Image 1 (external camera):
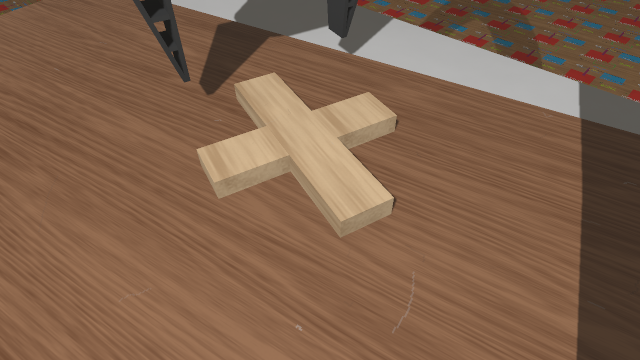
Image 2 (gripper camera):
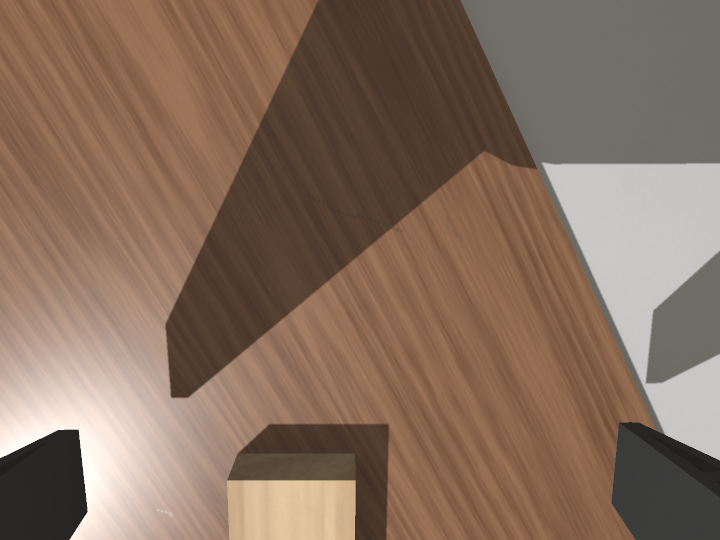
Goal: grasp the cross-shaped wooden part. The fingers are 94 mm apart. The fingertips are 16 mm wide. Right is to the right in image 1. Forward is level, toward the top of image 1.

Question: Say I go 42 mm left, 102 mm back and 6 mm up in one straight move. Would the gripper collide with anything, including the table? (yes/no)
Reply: no
